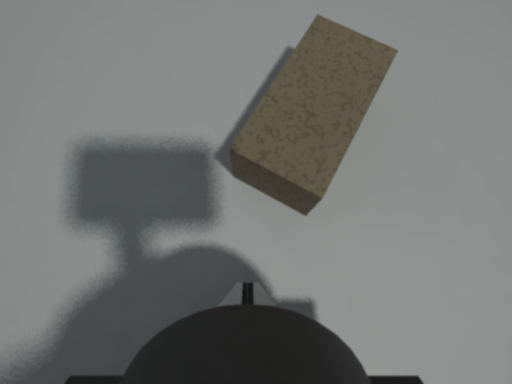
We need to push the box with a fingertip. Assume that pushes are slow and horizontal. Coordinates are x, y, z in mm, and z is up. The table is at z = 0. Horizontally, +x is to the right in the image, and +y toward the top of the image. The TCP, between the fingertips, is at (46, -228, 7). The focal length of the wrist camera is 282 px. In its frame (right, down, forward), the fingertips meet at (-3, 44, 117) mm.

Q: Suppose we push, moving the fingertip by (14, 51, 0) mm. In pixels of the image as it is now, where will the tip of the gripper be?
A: (279, 181)

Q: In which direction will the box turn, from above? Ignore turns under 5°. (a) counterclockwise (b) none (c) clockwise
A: b

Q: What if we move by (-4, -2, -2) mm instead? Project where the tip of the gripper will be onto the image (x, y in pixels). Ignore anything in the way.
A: (239, 302)

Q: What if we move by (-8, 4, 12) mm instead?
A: (227, 289)
